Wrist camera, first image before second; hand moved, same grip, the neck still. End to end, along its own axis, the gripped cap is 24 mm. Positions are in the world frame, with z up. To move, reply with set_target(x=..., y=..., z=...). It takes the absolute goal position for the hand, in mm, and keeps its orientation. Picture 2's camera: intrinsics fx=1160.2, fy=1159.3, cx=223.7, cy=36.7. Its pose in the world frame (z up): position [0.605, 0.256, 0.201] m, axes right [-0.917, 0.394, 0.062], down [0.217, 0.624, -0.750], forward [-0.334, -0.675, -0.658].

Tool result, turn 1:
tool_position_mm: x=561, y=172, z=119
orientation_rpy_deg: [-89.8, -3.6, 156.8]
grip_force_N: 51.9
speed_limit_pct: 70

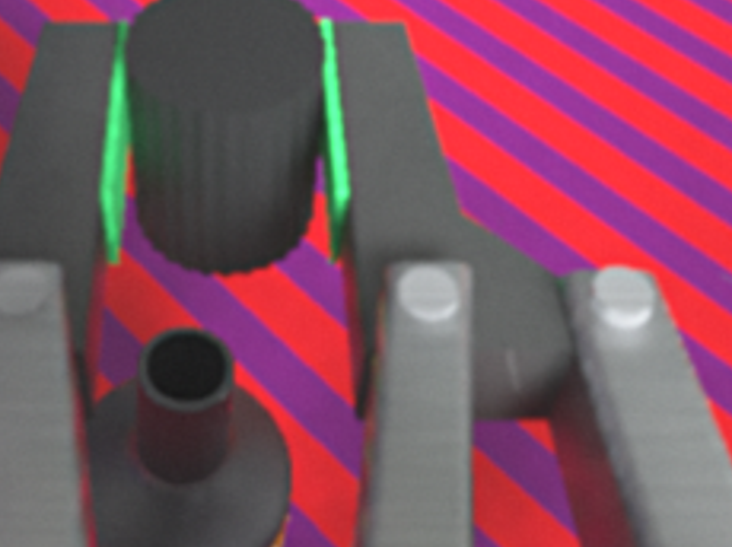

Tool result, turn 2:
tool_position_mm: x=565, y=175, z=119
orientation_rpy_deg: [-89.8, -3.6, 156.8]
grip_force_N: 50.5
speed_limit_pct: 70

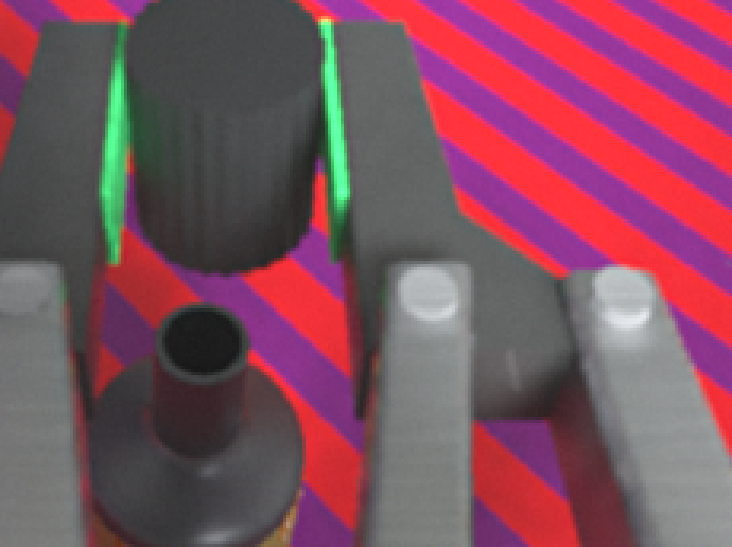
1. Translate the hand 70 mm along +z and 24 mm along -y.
set_target(x=565, y=151, z=189)
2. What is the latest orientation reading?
[-89.8, -3.6, 156.8]
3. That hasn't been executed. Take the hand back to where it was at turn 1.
set_target(x=561, y=172, z=119)
